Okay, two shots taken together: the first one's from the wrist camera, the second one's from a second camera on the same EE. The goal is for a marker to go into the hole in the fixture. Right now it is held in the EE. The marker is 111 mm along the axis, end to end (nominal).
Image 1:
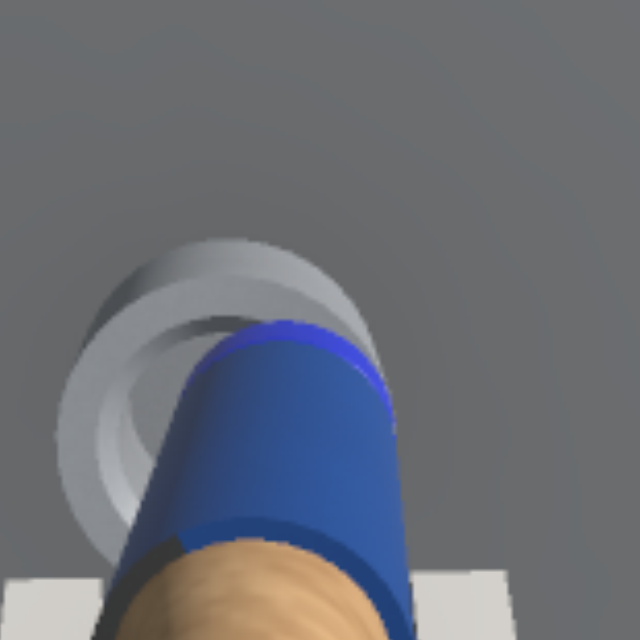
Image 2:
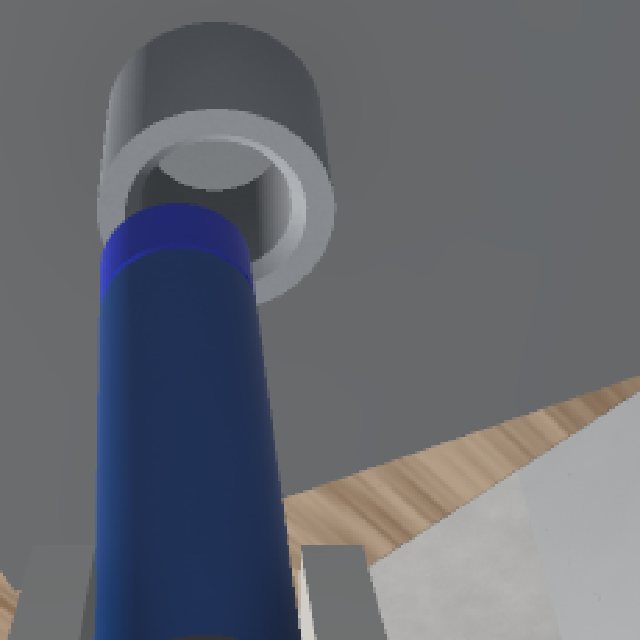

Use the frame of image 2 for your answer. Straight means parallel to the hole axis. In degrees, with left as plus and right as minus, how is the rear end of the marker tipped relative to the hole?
-2°
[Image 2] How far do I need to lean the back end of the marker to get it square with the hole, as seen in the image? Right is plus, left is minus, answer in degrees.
-2°
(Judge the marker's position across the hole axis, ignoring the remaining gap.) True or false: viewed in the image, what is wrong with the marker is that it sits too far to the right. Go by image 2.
False
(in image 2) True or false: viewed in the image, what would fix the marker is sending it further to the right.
True
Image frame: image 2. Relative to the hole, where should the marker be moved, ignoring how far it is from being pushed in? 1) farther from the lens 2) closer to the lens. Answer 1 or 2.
2
